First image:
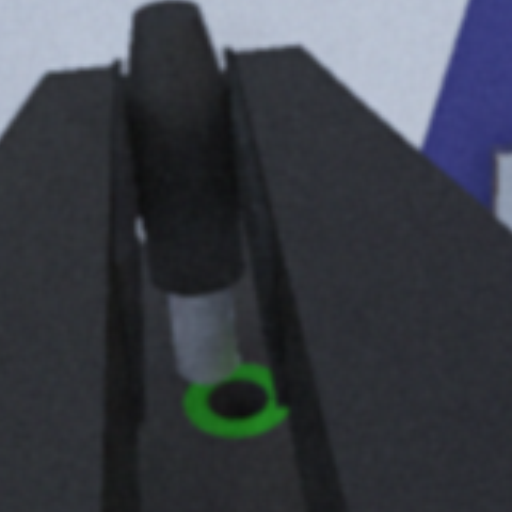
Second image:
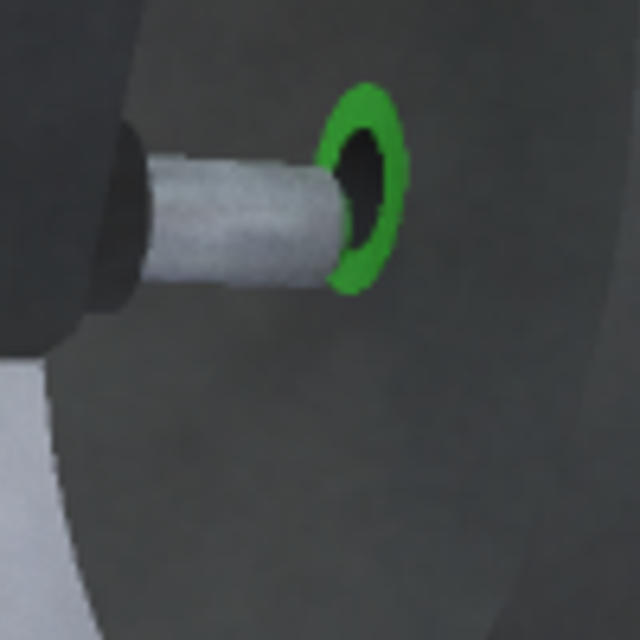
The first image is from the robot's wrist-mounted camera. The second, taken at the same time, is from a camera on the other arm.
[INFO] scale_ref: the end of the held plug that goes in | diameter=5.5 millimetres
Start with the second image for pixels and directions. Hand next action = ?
Tilt the held plug's rear end 3° toward the top of the picture, pivoting on its tip. Move the held plug 1.9 mm toward the top of the picture and 2.2 mm further from the camera. Then guide it straight in.
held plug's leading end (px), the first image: (208, 371)
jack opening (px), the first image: (237, 399)
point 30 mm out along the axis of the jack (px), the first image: (208, 111)
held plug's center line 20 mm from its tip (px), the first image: (186, 179)
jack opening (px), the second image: (357, 189)
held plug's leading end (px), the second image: (333, 228)
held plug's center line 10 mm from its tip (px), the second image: (132, 216)
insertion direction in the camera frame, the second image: [0.87, 0.04, 0.50]
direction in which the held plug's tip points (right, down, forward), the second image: [0.87, -0.01, 0.49]
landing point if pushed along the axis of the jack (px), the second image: (374, 232)
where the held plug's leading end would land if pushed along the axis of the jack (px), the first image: (210, 389)
